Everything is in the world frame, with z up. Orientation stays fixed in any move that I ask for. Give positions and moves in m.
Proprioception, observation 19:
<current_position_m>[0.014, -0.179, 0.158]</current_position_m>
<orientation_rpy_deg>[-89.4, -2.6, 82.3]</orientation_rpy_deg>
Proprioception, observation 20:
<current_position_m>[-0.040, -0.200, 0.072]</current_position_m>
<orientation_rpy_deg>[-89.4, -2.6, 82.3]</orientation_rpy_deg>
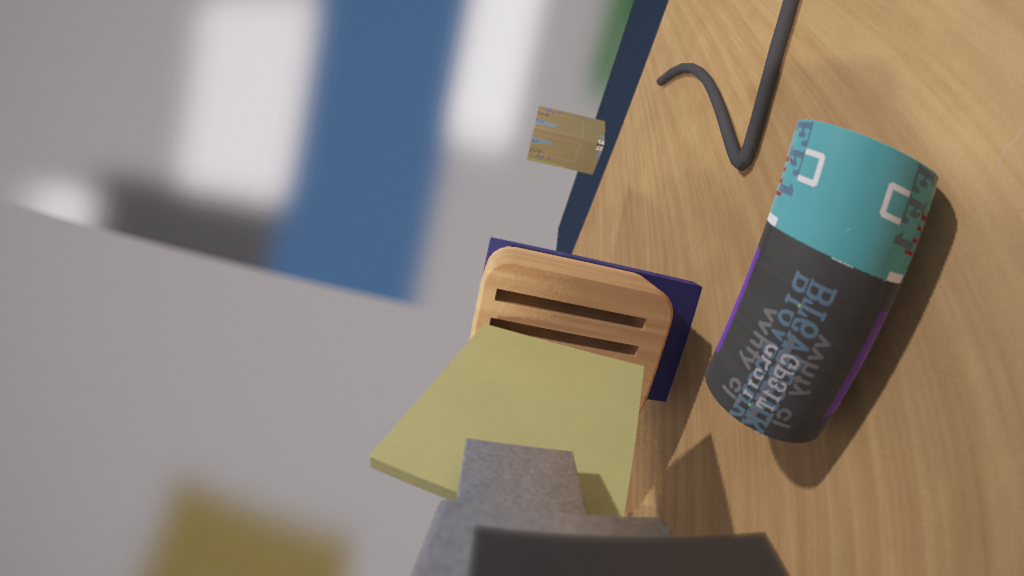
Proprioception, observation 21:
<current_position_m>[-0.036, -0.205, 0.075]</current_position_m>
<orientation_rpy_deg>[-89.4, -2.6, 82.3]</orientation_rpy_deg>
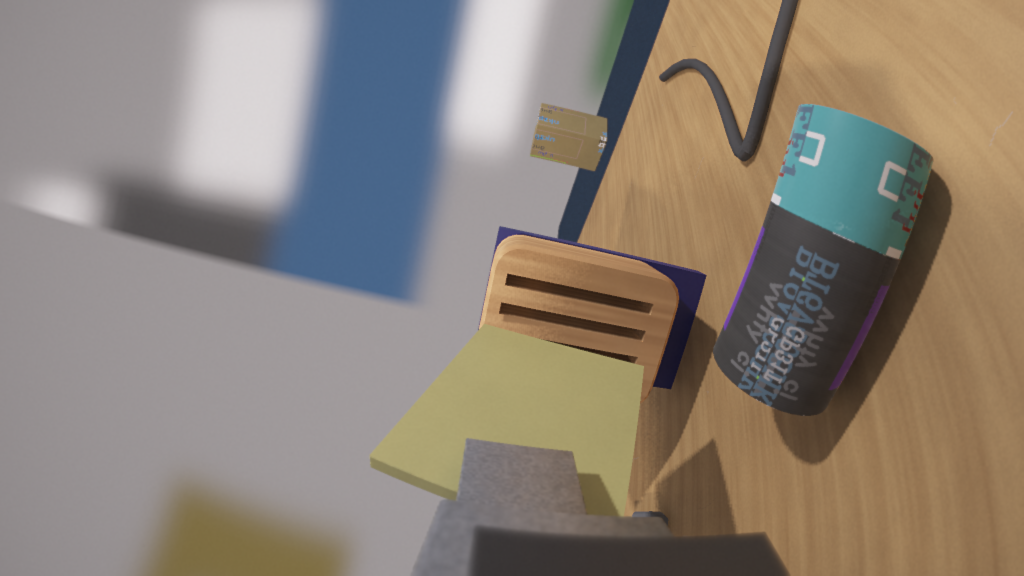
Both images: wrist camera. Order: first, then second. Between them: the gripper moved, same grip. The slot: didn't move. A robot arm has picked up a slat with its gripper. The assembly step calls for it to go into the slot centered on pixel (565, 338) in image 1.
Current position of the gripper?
[-0.036, -0.205, 0.075]
